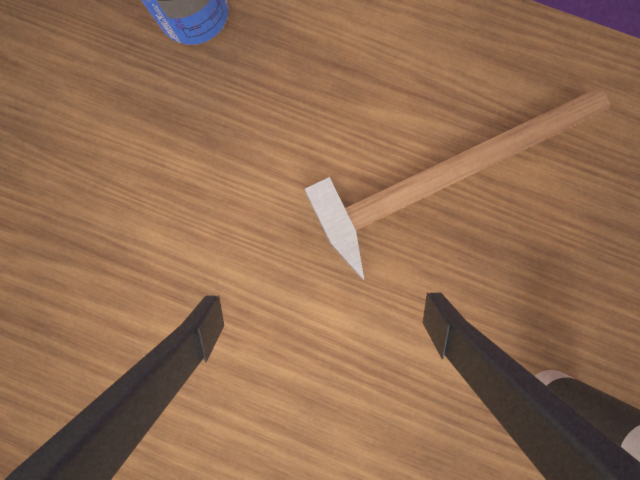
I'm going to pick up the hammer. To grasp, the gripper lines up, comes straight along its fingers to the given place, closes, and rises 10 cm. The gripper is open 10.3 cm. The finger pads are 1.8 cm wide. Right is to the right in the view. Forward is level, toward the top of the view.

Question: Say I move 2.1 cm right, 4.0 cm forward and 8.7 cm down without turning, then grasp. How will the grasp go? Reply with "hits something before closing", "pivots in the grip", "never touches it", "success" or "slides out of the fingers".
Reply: success

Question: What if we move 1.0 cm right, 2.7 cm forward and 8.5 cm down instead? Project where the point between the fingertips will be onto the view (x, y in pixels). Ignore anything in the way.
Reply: [334, 256]

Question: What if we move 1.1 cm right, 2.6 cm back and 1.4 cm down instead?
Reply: [342, 353]
